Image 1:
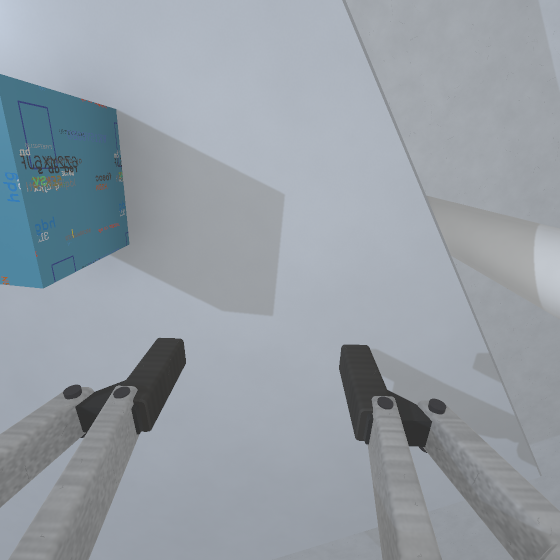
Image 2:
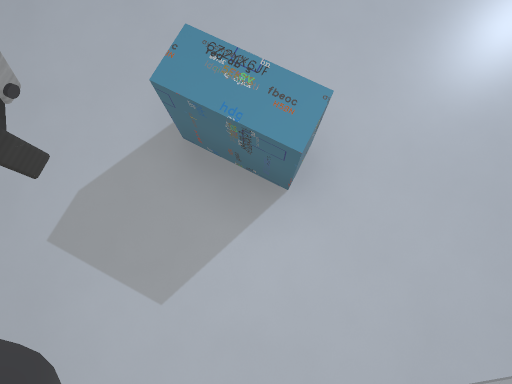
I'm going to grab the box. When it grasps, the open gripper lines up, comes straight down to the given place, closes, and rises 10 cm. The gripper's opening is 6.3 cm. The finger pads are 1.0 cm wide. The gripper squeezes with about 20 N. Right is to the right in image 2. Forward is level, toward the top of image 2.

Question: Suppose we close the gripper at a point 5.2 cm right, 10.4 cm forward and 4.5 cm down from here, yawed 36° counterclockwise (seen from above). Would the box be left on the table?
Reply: Yes
